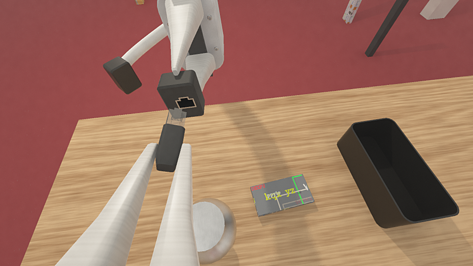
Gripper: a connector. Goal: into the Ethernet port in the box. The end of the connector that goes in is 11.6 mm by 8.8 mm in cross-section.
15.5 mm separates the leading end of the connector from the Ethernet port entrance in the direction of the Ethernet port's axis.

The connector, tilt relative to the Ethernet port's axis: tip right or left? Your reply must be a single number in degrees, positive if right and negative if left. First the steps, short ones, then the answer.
Tip at (177, 113)
30 mm back along its center line: (169, 149)
If it were straight, that would be at (170, 149)
The difference has a component of 1.1 px left
At about 1.73 px/mm, that's 1.1 / 1.73 = 0.6 mm
Its back end leans asin(0.6 / 30) = 1° that way, so its tip points right
Answer: 1
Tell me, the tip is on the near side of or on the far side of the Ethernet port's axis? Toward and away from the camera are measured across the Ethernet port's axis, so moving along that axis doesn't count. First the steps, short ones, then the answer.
Tip at (177, 113), Ethernet port at (186, 103)
Gap along the axis ≈ 15.5 mm
Pushed straight in, it lands at (180, 98)
Its miss has a component of 4.1 px to the near side
Scale that way ≈ 0.95 px/mm
Offset = 4.1 / 0.95 = 4.3 mm
Answer: Near side
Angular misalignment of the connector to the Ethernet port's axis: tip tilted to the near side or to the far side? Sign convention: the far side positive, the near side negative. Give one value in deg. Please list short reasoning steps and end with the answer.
If it were straight, the connector would be seen about 47° from end-on
It's seen about 49° from end-on
Its back end leans 49 - 47 = 2° to the far side, so its tip points to the near side
Answer: -2
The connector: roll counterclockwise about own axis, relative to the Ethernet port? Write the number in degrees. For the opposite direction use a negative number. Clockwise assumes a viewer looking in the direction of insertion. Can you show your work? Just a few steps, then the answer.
Across its tip, its midline runs from (169, 111) to (186, 115)
Matched to the Ethernet port, that would run from (169, 114) to (185, 112)
So it's rolled about 26° clockwise
Answer: -26
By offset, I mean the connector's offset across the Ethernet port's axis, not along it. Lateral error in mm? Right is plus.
-4.6 mm
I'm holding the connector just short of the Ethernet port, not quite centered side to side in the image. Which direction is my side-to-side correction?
Rightward.
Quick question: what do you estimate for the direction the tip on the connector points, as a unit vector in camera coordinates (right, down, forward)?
[-0.02, -0.80, 0.60]
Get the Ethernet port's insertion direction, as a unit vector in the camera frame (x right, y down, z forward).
[-0.05, -0.79, 0.61]
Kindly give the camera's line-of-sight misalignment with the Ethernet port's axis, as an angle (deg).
44 deg
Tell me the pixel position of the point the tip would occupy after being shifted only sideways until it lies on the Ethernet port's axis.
(183, 118)
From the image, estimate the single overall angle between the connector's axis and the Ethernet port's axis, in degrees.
2 deg
